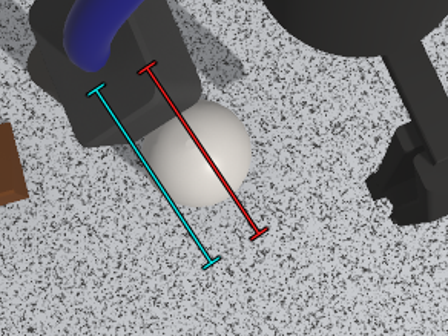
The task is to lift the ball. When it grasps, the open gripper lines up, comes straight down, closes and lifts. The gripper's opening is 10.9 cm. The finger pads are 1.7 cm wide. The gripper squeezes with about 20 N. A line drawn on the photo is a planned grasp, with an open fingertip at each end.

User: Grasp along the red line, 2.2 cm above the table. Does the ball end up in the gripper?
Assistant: Yes
